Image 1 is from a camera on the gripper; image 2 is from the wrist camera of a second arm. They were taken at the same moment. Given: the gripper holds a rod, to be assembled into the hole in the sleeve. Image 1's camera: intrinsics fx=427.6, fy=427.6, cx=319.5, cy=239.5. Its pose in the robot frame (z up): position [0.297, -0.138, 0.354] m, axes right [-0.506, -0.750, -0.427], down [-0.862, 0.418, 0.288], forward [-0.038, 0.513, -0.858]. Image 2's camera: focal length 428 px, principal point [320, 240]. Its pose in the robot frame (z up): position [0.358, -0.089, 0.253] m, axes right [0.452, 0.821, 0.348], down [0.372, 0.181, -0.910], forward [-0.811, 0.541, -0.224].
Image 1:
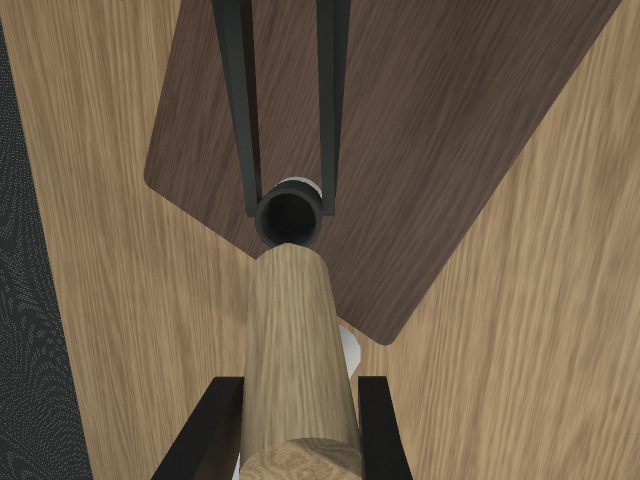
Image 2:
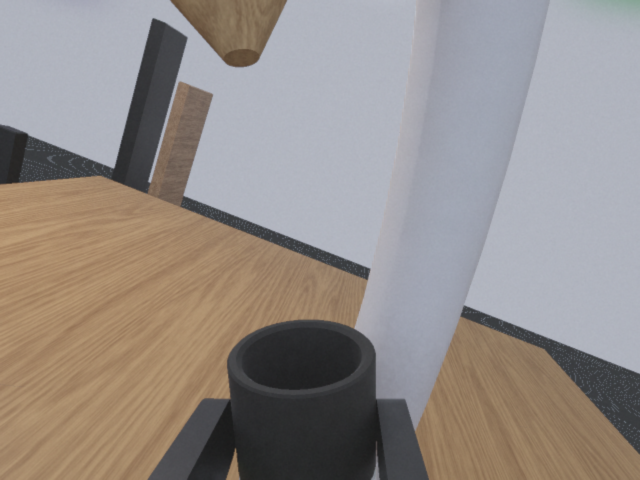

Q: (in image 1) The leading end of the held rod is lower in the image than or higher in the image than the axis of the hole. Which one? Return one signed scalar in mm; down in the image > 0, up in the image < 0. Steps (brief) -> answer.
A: Tip at [287, 250], hole at [287, 221]
Gap along the axis ≈ 47.8 mm
Pushed straight in, it lands at [303, 214]
Its miss has a component of 6.4 px up in the image
Scale that way ≈ 2.56 px/mm
Offset = 6.4 / 2.56 = 2.5 mm
Final answer: -2.5
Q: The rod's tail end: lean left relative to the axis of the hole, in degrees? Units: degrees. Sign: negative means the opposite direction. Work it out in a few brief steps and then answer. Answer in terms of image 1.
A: Tip at [287, 250]
50 mm back along its center line: [298, 412]
If it were straight, that would be at [248, 339]
The difference has a component of 44.3 px right
At about 5.92 px/mm, that's 44.3 / 5.92 = 7.5 mm
Its tail end leans asin(7.5 / 50) = 9° that way, so its tip points left
Final answer: -9
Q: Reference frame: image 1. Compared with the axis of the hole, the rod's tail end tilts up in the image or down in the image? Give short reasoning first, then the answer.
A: Tip at [287, 250]
50 mm back along its center line: [298, 412]
If it were straight, that would be at [248, 339]
The difference has a component of 83.2 px down in the image
At about 5.25 px/mm, that's 83.2 / 5.25 = 15.8 mm
Its tail end leans asin(15.8 / 50) = 18° that way, so its tip points up in the image
Final answer: down
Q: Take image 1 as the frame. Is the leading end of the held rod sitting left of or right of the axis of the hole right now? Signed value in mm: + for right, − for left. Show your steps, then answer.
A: Tip at [287, 250], hole at [287, 221]
Gap along the axis ≈ 47.8 mm
Pushed straight in, it lands at [303, 214]
Its miss has a component of 15.4 px right
Scale that way ≈ 2.61 px/mm
Offset = 15.4 / 2.61 = 5.9 mm
Final answer: 5.9
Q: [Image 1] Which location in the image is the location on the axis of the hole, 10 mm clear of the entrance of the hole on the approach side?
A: [284, 227]
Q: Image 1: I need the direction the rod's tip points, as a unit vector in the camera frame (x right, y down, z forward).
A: [-0.10, -0.55, 0.83]
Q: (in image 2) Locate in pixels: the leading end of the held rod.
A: [241, 58]
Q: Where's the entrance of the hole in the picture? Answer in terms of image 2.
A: [301, 351]
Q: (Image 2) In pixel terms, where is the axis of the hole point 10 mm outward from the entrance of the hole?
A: [298, 298]
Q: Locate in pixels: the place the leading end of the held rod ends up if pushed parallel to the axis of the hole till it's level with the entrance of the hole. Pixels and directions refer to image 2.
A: [265, 358]
